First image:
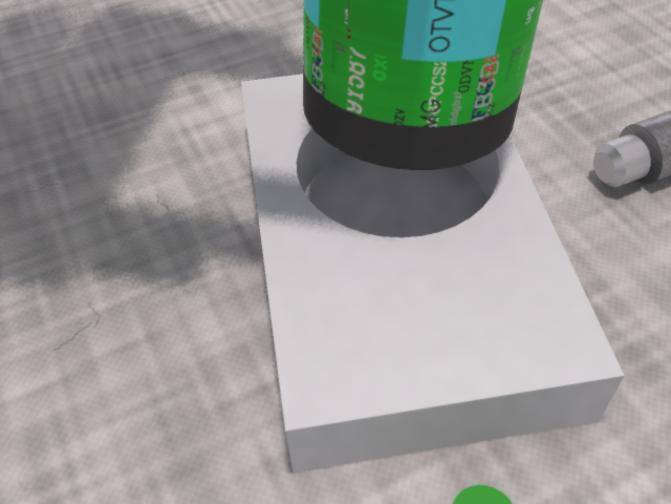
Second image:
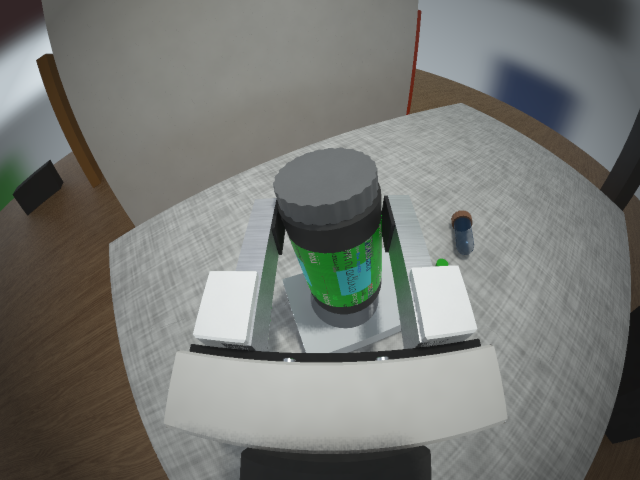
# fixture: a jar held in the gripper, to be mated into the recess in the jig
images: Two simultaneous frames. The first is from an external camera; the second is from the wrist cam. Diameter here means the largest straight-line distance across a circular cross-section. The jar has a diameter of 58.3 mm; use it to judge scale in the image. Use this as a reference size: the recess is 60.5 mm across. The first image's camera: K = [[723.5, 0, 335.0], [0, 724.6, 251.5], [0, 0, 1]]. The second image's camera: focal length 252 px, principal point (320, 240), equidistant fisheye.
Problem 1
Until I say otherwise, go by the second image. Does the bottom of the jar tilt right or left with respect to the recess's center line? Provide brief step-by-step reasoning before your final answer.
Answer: Bottom at (345, 283)
50 mm back along its center line: (338, 243)
If it were straight, that would be at (349, 244)
The difference has a component of 11.8 px left
At about 1.5 px/mm, that's 11.8 / 1.5 = 7.9 mm
Its top leans asin(7.9 / 50) = 9° that way, so its bottom points right
Answer: right

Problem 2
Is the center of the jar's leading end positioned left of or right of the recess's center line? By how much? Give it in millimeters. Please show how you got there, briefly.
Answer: Bottom at (345, 283), recess at (344, 296)
Gap along the axis ≈ 18.6 mm
Pushed straight in, it lands at (344, 294)
Its miss has a component of 0.3 px left
Scale that way ≈ 1.13 px/mm
Offset = 0.3 / 1.13 = 0.3 mm
Answer: left, 0.3 mm

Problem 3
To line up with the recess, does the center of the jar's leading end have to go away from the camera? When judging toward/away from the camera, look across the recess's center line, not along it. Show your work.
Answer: The second image: bottom at (345, 283), recess at (344, 296)
The first image: bottom at (407, 113), recess at (397, 160)
Let g be the gap along the axis, d the offset away from the second image's camera, and s the offset to the right in the second image
s ≈ -0.3 mm
In the second image it looks 10.6 mm out along the axis: 0.47 g + 0.88 d = 10.6
In the first image it looks 13.3 mm out along the axis: 0.73 g - 0.16 d - 0.67 s = 13.3
Solving: g = 18.4 mm, d = 2.2 mm
Answer: no

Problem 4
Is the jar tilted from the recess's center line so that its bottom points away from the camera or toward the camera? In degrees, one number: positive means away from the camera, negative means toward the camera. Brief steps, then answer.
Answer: Bottom at (345, 283)
50 mm back along its center line: (338, 243)
If it were straight, that would be at (349, 244)
The difference has a component of 0.9 px away from the camera
At about 1.15 px/mm, that's 0.9 / 1.15 = 0.8 mm
Its top leans asin(0.8 / 50) = 1° that way, so its bottom points toward the camera
Answer: -1
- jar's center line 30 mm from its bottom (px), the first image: (419, 9)
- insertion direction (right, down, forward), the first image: [0.03, 0.64, 0.77]
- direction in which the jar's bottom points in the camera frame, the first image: [-0.04, 0.74, 0.67]
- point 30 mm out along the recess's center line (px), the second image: (346, 278)
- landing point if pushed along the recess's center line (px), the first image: (404, 161)
